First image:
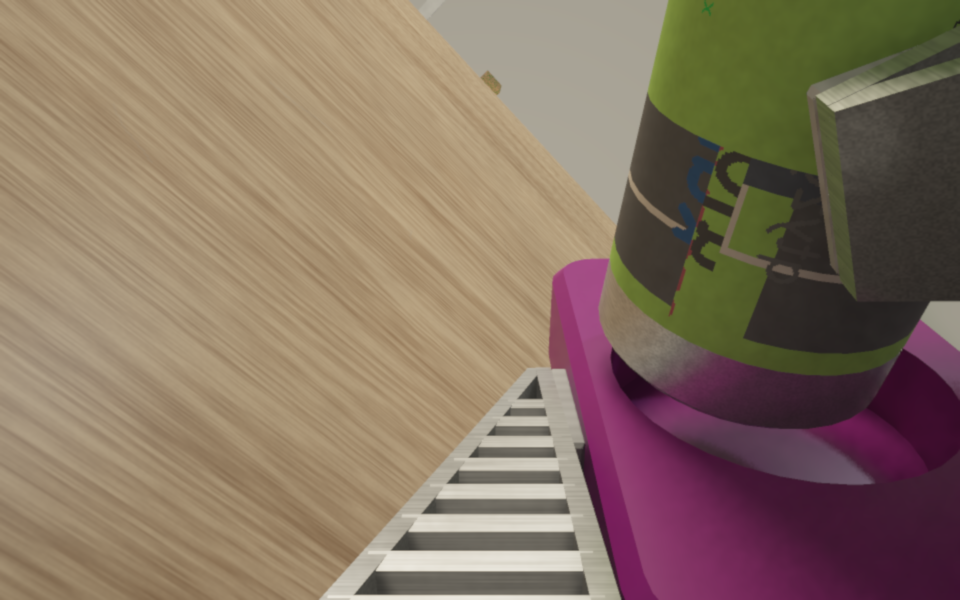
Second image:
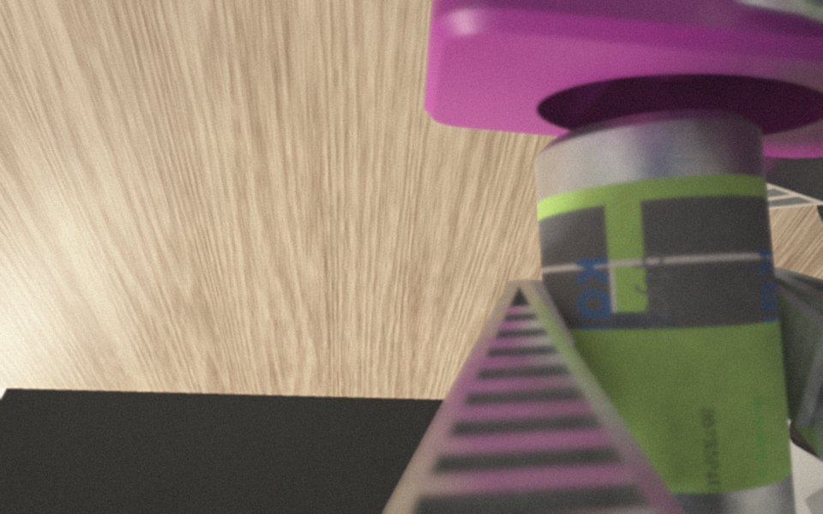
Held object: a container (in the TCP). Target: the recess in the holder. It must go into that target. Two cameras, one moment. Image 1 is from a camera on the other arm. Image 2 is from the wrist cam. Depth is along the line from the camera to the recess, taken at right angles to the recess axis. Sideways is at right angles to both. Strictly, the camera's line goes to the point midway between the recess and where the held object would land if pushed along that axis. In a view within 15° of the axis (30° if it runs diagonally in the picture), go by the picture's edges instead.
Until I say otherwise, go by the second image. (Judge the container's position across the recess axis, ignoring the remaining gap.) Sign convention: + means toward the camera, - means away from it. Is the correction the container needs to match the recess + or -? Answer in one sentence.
The correction is +.

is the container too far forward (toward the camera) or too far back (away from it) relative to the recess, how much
too far back, 4.3 mm

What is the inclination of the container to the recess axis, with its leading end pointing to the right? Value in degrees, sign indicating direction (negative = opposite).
-10

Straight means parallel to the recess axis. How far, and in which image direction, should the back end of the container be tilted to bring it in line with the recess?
10° to the left

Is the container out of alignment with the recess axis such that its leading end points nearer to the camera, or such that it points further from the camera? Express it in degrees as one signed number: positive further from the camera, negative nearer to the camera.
1

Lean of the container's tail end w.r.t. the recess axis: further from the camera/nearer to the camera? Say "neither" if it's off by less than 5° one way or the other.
neither
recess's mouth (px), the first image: (774, 372)
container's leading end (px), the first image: (728, 342)
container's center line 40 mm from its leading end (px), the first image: (852, 16)
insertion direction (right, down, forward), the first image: [0.00, 0.89, 0.45]
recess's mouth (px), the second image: (671, 114)
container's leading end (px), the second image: (639, 139)
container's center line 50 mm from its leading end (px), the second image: (662, 443)
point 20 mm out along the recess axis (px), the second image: (657, 241)
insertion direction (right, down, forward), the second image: [0.09, -1.00, -0.02]
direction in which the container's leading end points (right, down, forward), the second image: [-0.05, -1.00, 0.06]
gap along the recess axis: 3.0 mm
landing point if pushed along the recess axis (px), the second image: (641, 121)
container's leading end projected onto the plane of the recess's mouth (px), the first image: (724, 361)

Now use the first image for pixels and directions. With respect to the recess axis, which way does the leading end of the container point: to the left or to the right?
left

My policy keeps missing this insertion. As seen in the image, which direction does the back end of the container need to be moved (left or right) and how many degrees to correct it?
Left, 8 degrees
